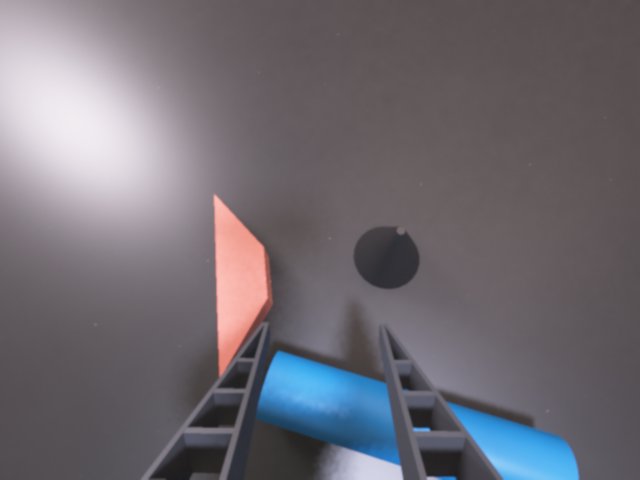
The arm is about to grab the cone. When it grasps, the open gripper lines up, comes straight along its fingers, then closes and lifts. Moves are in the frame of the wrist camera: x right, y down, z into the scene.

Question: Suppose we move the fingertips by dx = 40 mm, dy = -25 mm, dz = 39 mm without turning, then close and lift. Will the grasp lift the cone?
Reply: No.

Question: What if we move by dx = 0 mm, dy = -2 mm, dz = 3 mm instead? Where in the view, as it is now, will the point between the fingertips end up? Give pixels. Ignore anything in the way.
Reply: (324, 324)

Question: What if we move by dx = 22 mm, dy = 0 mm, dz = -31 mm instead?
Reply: (379, 351)

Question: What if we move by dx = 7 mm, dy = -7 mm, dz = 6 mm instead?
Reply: (337, 314)

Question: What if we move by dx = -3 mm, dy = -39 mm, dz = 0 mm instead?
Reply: (317, 249)
